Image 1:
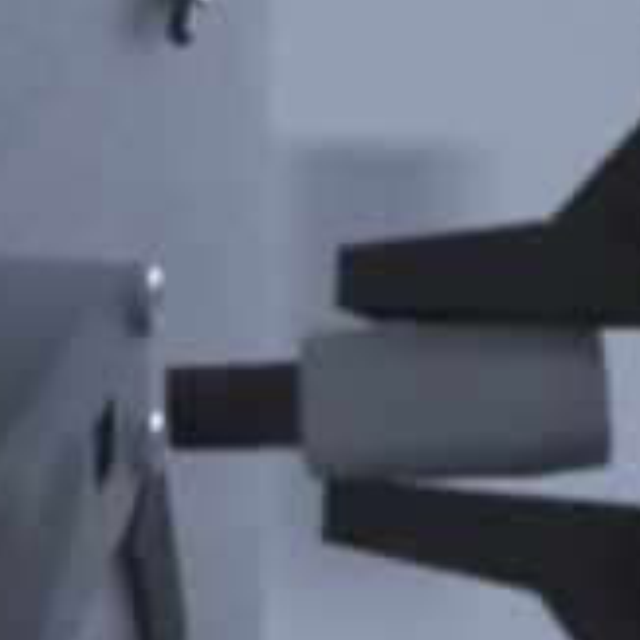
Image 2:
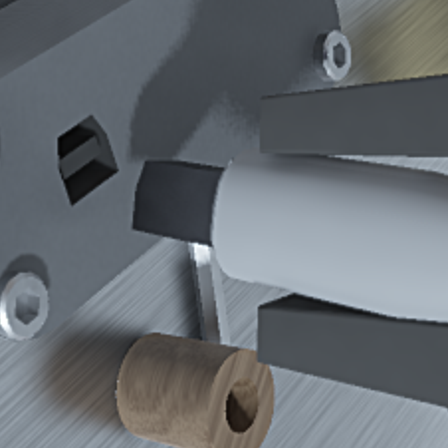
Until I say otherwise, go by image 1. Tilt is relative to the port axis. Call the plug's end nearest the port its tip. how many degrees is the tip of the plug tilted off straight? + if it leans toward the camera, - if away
-2.8°
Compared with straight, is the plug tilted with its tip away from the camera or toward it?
It's tilted with its tip away from the camera.
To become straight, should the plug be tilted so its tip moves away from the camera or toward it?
It should be tilted so its tip moves toward the camera.
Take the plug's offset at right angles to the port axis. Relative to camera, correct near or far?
Far
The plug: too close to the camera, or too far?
Too close
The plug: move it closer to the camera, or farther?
Farther
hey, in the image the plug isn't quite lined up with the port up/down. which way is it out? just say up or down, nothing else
up
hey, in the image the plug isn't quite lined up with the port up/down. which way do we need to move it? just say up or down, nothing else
down
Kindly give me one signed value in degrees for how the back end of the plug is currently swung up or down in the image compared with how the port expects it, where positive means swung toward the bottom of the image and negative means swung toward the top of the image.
-6.0°
